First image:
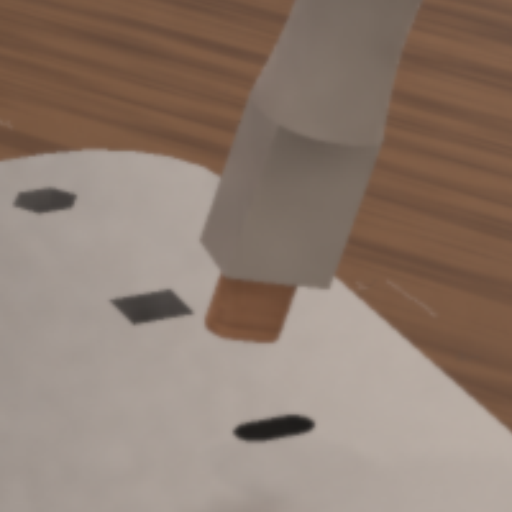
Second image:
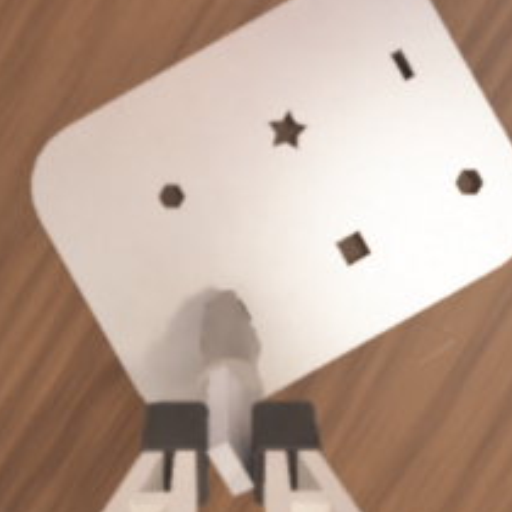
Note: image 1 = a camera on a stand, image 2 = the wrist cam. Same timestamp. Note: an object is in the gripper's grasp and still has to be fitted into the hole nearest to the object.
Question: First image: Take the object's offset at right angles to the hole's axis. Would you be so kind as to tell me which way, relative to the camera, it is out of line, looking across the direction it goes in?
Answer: Toward the camera
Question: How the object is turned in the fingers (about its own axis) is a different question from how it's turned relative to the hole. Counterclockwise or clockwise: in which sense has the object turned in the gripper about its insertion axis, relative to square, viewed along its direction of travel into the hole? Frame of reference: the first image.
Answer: Counterclockwise
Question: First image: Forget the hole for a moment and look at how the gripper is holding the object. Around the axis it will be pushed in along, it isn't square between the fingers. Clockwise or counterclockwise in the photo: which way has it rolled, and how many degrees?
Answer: counterclockwise, 27.5 degrees
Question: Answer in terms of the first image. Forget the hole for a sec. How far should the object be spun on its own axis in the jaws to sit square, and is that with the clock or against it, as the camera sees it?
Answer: 27.5 degrees with the clock
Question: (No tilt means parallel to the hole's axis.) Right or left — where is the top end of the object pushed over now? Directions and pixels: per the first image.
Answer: It is pushed over to the right.
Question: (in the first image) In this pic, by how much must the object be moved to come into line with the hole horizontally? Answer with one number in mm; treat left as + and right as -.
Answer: -3.0 mm
